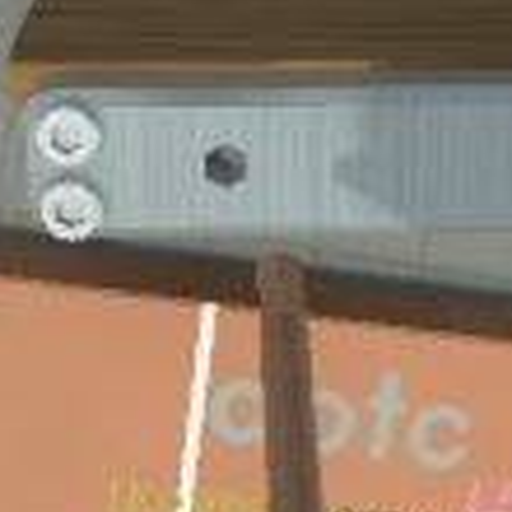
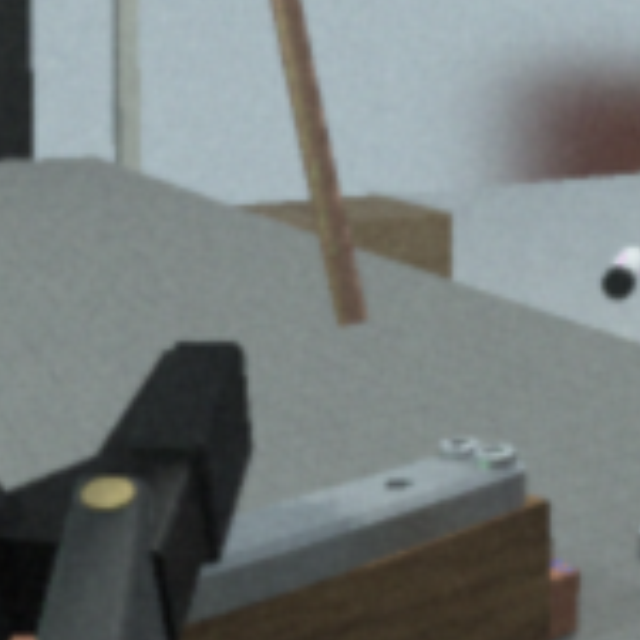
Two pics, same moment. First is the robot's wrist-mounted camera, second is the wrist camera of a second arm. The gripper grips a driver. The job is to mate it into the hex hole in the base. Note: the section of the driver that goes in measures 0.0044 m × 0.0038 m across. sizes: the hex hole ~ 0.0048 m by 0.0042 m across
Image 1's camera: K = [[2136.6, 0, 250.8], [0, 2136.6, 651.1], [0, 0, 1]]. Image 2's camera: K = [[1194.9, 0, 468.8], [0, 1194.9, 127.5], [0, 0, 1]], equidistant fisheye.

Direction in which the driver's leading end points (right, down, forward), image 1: [-0.03, -0.70, 0.72]
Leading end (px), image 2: [353, 323]
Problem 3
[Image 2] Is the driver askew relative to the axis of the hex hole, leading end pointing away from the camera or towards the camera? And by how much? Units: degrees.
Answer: Towards, 7.6 degrees
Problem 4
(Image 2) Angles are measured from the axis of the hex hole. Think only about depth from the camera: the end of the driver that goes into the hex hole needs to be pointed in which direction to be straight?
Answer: Away from the camera
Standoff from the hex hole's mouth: 24.3 mm
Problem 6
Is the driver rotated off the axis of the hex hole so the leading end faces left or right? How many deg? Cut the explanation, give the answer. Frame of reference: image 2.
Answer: Right, 7.9 degrees
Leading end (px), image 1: [279, 268]
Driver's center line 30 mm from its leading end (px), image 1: [294, 479]
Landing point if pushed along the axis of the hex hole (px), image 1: [277, 171]
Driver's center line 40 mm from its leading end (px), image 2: [294, 44]
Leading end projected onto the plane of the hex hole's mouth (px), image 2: [368, 492]
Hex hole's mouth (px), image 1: [226, 166]
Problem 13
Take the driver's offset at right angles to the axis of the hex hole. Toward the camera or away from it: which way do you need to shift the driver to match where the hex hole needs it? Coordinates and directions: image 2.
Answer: Away
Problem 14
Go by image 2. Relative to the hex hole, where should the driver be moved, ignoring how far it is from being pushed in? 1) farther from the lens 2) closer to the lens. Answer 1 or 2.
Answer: 1
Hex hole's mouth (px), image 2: [398, 484]
